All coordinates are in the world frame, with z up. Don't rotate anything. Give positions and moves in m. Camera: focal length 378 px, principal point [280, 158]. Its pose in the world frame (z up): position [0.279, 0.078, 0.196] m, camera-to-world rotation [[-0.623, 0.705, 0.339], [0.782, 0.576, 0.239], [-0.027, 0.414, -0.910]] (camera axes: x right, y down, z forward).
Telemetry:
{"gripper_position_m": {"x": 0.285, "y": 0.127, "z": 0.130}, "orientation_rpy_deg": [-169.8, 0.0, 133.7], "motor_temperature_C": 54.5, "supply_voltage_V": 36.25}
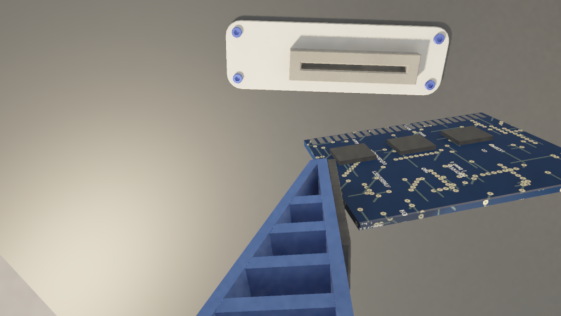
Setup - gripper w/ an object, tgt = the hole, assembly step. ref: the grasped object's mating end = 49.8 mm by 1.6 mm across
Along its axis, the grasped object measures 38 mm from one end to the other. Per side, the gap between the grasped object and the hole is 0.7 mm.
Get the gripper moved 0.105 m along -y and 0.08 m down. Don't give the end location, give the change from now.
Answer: {"x": 0.000, "y": -0.105, "z": -0.080}
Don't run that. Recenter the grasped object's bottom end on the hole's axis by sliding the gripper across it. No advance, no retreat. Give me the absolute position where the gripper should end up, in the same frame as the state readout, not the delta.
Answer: {"x": 0.285, "y": 0.131, "z": 0.130}
